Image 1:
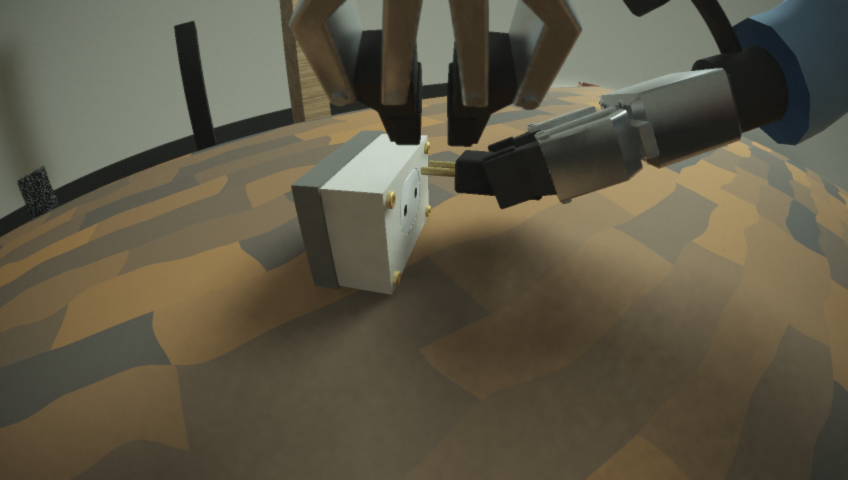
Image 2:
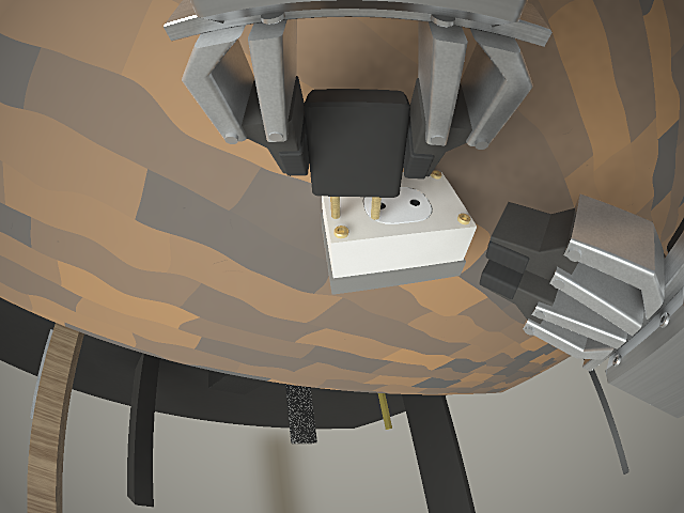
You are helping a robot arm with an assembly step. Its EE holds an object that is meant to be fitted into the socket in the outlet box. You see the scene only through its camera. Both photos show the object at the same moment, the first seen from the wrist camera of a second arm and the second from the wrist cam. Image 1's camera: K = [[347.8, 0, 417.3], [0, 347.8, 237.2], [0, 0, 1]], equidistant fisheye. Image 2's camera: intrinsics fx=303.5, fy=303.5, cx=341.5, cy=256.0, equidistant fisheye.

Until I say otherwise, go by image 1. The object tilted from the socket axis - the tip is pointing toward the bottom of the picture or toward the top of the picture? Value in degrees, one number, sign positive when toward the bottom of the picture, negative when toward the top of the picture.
0.9
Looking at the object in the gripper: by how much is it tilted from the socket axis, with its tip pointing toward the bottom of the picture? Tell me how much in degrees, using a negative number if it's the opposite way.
0.9
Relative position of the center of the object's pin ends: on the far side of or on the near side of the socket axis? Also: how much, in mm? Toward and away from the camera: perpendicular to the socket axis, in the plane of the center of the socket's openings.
Far side, 18.2 mm
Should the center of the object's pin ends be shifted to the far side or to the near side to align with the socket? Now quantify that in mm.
Near side, 18.2 mm
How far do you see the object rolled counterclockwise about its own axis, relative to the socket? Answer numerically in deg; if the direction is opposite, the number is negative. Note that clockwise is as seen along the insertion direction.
-11.2
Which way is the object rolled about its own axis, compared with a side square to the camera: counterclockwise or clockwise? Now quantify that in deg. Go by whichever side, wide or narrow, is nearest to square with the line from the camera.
Counterclockwise, 11.2°
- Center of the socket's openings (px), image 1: [410, 201]
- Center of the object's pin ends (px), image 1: [425, 167]
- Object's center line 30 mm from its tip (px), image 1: [481, 171]
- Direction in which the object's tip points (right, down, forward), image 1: [-0.97, -0.10, 0.22]
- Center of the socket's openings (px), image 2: [397, 204]
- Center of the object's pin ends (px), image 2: [355, 217]
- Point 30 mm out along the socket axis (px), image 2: [404, 154]
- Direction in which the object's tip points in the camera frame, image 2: [0.02, 0.64, 0.77]
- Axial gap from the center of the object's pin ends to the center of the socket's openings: 1.7 mm
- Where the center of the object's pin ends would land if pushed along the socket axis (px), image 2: [355, 219]
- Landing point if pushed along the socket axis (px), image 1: [422, 167]
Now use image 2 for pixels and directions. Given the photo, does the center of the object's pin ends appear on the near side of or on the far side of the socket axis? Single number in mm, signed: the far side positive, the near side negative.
-15.0
